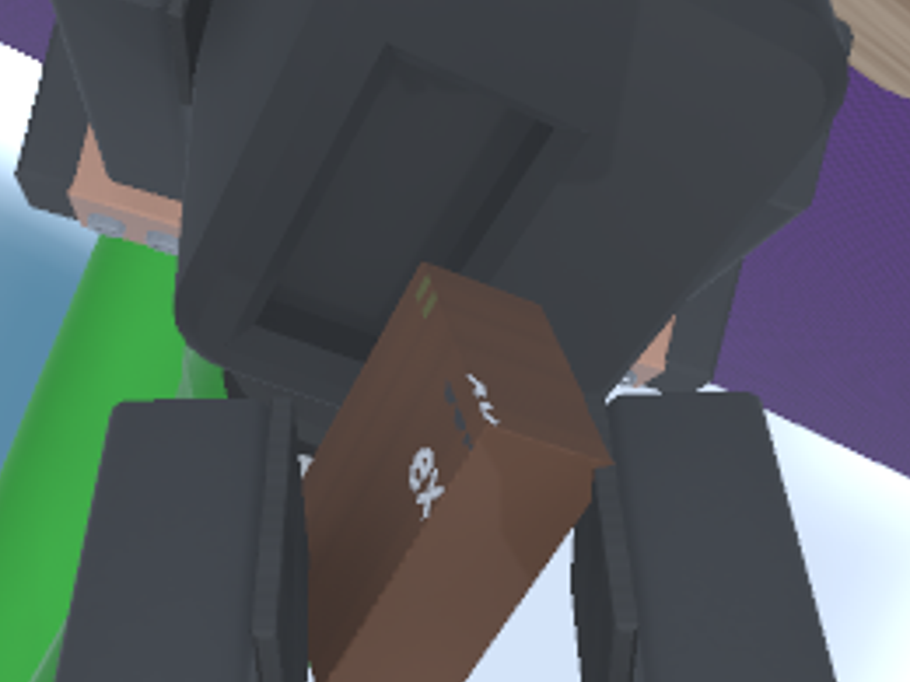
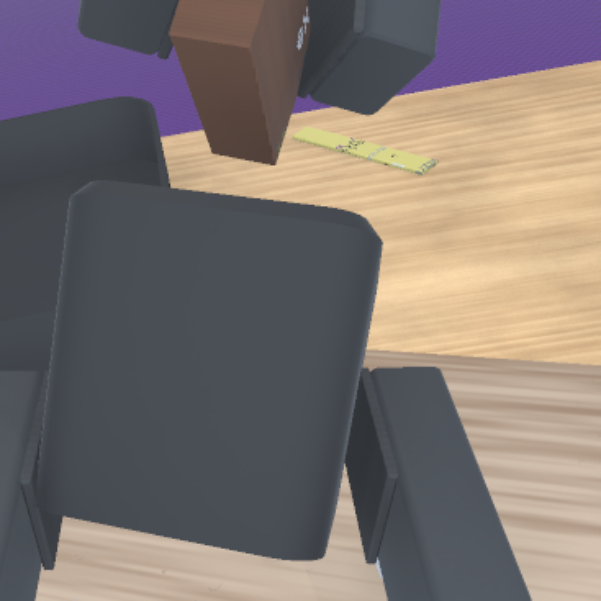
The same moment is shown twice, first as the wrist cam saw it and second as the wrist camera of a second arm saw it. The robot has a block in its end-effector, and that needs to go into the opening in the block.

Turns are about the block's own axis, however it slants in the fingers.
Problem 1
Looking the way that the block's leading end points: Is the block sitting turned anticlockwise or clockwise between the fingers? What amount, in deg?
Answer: 29° clockwise
